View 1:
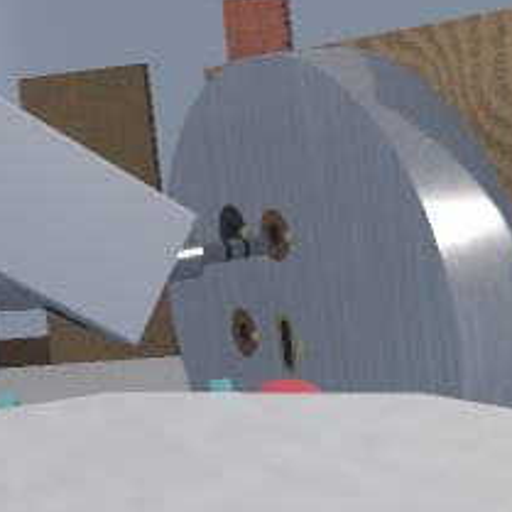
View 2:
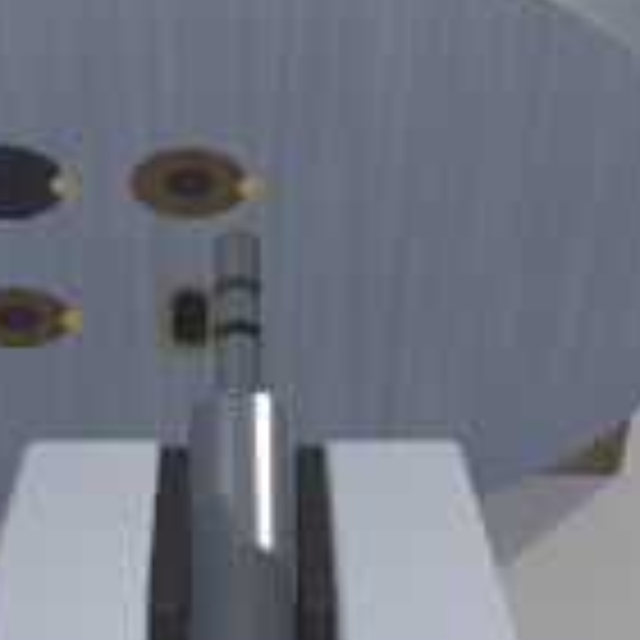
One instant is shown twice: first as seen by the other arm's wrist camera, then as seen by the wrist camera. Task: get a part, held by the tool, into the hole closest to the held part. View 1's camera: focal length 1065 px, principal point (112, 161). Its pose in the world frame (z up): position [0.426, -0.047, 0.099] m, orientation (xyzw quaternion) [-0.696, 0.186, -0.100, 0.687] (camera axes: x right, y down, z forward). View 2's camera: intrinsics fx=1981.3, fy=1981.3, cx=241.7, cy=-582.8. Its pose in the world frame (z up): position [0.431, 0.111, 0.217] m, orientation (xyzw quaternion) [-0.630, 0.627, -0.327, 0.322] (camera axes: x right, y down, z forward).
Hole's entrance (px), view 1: (274, 235)
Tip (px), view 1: (265, 243)
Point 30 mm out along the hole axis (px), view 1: (120, 262)
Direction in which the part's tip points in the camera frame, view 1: [0.91, -0.12, 0.41]
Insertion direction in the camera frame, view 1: [0.91, -0.12, 0.40]
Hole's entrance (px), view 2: (189, 183)
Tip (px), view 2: (237, 238)
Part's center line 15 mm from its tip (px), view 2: (238, 429)
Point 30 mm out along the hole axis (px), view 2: (179, 581)
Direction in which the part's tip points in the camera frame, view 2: [-0.01, -0.58, 0.82]
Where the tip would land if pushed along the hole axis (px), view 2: (237, 188)
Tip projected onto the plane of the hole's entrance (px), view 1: (287, 239)
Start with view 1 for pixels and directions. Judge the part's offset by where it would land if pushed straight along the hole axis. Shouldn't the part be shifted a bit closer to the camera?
No
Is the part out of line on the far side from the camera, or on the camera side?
On the camera side, 4 mm.
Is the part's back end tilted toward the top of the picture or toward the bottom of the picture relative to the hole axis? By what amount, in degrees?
0°
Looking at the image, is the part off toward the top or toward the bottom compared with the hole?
It's off toward the bottom of the image.
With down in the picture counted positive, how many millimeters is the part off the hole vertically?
1 mm
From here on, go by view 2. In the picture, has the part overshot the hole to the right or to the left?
It has overshot to the right.
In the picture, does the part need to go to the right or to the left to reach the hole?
It needs to go to the left.
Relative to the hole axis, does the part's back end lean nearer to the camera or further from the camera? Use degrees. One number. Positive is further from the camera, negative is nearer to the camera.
0
